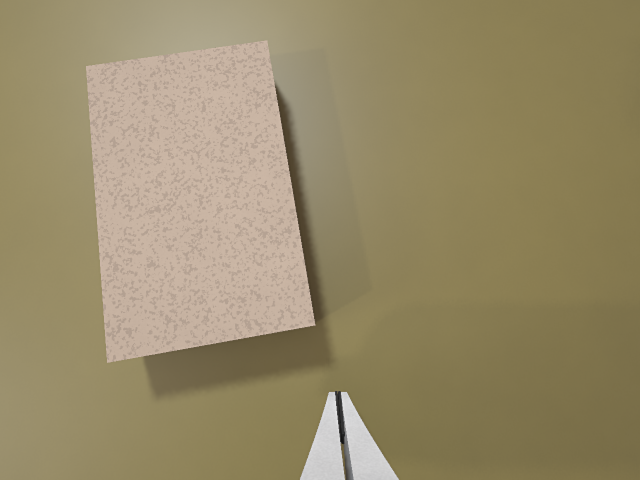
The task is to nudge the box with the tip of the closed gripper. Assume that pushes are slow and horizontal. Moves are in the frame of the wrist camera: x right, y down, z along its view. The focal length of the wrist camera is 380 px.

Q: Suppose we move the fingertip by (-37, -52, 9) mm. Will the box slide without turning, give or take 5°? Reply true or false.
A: true
